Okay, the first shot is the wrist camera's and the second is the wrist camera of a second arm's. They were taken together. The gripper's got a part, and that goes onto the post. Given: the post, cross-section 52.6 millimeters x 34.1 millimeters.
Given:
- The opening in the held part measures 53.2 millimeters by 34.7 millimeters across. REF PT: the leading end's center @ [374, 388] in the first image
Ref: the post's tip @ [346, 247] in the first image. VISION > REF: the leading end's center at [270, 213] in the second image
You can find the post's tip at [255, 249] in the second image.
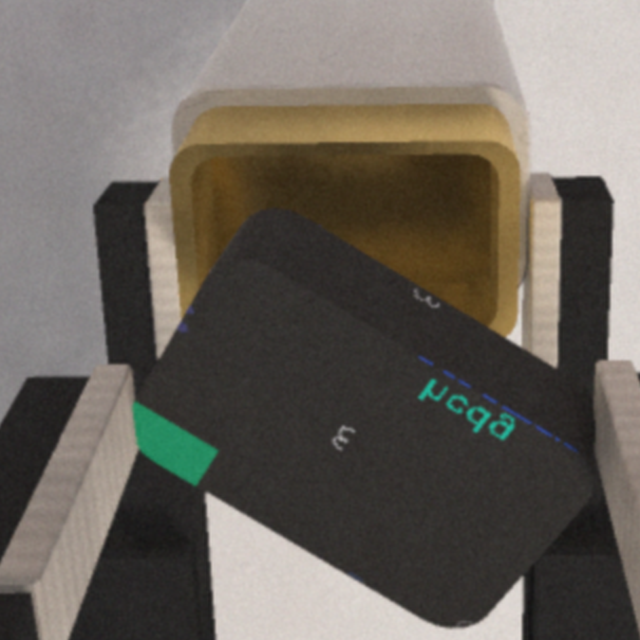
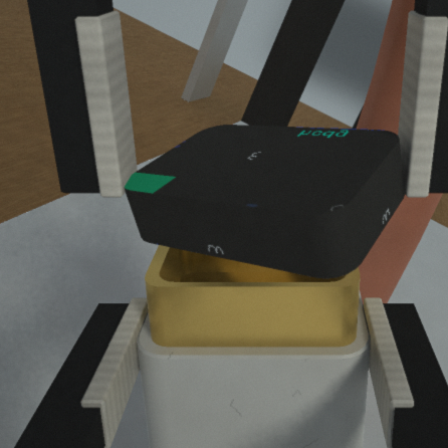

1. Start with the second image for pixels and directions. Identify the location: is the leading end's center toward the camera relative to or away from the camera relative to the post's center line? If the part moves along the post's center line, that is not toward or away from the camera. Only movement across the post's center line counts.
toward

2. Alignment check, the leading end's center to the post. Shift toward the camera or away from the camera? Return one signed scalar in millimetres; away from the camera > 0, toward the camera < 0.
13.5

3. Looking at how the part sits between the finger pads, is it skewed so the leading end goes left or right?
right

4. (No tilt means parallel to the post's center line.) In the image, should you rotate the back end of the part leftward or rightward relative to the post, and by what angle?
Rightward, 11°

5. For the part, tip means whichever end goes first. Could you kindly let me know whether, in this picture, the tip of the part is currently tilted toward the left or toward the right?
The tip is tilted toward the right.

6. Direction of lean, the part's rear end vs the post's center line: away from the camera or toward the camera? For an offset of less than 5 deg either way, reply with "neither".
neither

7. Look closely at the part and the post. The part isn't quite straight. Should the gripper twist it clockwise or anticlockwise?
anticlockwise

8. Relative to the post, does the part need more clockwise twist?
No.

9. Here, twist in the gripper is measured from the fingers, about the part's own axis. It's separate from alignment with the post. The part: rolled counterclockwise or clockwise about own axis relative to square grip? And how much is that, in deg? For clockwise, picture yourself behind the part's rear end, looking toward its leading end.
30 deg clockwise

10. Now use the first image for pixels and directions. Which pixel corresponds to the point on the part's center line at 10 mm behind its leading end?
[358, 434]

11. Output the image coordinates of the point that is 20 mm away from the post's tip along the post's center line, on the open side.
[338, 313]

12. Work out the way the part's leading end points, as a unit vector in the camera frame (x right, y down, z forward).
[0.19, -0.36, 0.92]

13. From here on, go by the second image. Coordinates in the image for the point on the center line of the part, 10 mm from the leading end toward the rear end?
[261, 174]

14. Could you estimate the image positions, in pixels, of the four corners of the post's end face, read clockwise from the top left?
[169, 220], [346, 220], [363, 286], [139, 286]

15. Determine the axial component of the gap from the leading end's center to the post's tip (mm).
17.4

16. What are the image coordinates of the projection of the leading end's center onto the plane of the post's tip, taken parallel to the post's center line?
[270, 278]

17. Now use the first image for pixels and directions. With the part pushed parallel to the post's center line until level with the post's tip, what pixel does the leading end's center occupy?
[378, 324]
